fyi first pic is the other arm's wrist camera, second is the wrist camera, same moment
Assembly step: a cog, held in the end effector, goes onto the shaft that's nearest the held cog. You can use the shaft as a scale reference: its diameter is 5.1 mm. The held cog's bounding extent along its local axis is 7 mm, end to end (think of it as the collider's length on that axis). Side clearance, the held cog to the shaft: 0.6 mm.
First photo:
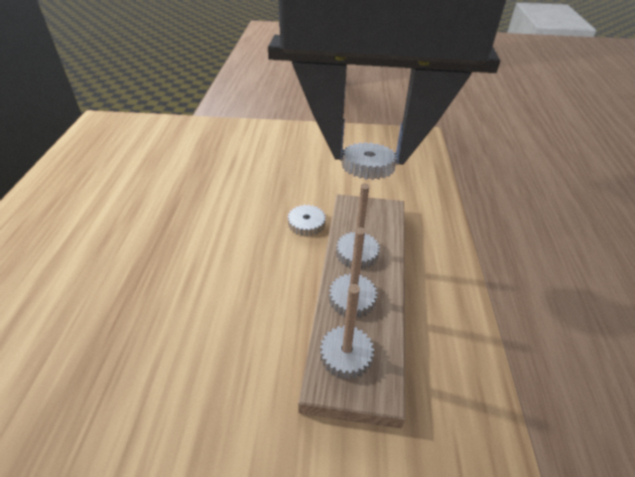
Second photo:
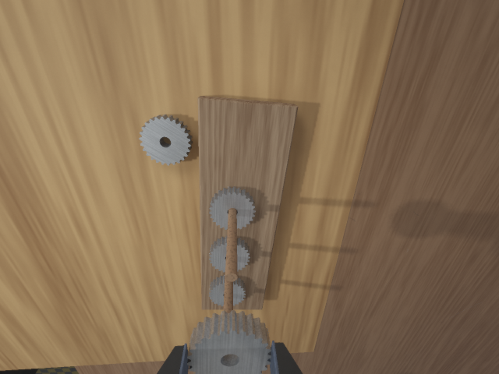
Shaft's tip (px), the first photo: (365, 186)
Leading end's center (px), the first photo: (368, 166)
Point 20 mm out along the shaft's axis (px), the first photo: (368, 155)
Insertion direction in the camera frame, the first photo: [-0.02, 0.72, 0.69]
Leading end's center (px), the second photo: (230, 338)
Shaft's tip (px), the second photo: (231, 277)
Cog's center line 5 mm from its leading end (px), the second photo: (230, 353)
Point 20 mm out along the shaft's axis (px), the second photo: (230, 326)
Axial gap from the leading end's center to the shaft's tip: 18.9 mm
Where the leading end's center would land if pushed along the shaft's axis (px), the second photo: (231, 291)
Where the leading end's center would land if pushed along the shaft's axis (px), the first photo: (364, 195)
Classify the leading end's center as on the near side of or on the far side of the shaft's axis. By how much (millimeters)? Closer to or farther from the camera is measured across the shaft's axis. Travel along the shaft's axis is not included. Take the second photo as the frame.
8.9 mm to the far side
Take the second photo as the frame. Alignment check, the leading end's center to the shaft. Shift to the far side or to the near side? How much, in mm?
8.9 mm to the near side
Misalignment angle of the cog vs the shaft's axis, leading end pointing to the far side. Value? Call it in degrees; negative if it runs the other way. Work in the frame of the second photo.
6
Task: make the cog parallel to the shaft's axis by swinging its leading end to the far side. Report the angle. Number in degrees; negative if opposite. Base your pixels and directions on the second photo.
-6
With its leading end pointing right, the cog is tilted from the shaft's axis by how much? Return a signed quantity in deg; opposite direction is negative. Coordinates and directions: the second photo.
-1
